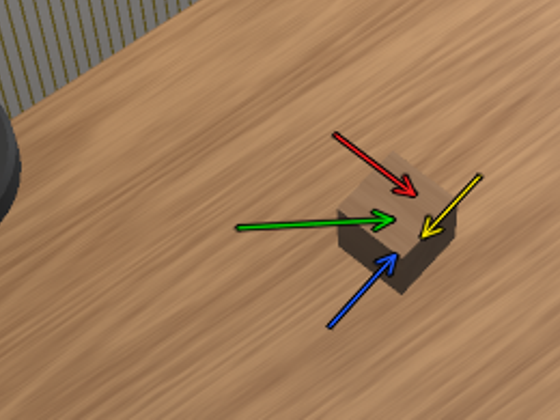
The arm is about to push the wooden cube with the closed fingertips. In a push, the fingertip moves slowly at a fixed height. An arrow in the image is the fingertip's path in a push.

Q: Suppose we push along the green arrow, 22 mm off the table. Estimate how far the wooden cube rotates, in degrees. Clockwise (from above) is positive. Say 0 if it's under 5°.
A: 0
